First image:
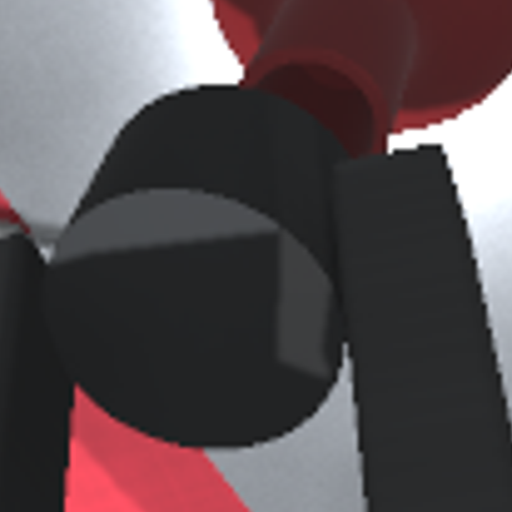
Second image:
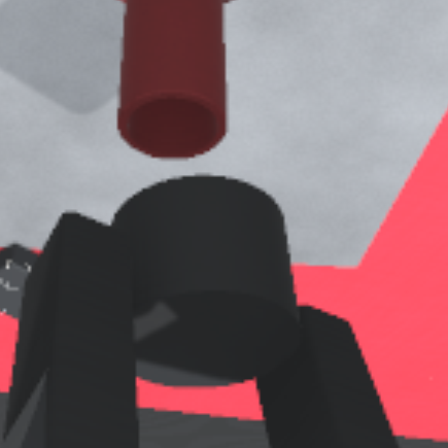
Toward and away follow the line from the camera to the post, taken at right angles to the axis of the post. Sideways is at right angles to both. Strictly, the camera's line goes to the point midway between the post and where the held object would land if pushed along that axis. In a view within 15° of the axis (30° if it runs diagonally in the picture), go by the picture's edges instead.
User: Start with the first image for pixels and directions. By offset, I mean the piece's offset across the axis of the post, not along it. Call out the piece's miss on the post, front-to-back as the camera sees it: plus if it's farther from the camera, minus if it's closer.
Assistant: +1.7 mm

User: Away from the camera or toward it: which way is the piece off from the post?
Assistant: away

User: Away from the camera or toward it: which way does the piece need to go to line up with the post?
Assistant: toward

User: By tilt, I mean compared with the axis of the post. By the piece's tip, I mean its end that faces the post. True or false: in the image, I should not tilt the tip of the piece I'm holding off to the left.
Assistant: True

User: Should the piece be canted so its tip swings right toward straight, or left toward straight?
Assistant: Right

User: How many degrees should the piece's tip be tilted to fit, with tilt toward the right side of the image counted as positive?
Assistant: 3°

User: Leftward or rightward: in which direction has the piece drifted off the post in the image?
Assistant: Leftward

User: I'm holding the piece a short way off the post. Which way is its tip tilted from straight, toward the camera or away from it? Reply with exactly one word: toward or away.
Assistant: toward

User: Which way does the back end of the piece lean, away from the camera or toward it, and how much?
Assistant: Away from the camera, 4 degrees.
